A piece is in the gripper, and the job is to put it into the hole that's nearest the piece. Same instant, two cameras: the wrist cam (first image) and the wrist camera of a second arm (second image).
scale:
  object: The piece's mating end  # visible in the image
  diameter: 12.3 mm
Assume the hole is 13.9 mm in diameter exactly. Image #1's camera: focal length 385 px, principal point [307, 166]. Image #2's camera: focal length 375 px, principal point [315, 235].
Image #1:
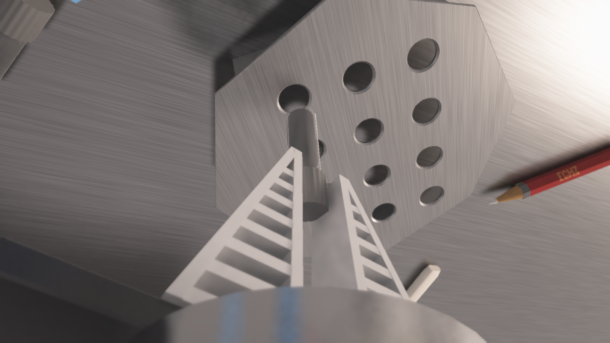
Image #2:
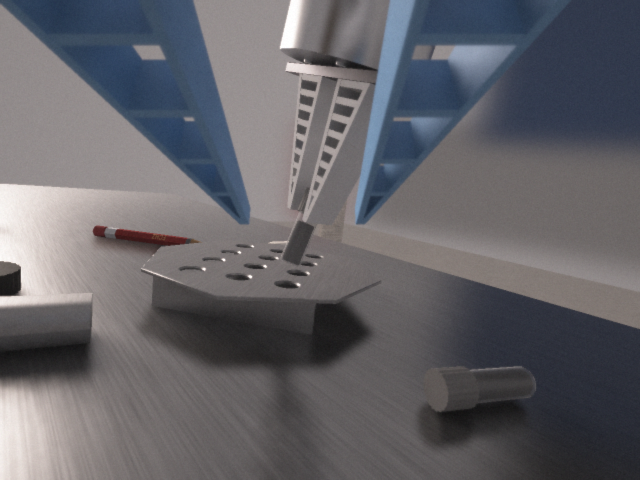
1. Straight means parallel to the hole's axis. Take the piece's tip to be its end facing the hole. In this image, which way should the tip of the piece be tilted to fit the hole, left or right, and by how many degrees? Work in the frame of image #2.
Right, 16 degrees
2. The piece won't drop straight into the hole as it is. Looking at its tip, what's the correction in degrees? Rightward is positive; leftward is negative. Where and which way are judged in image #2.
+16°
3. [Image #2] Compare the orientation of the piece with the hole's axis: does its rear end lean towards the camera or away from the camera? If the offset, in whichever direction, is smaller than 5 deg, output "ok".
Away
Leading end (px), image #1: [300, 114]
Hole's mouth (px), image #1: [294, 100]
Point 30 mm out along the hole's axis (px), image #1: [310, 136]
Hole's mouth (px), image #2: [287, 284]
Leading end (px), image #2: [289, 263]
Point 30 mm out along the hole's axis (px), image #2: [292, 233]
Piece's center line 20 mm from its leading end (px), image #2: [302, 231]
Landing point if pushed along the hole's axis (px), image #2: [287, 284]
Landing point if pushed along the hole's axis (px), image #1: [295, 101]
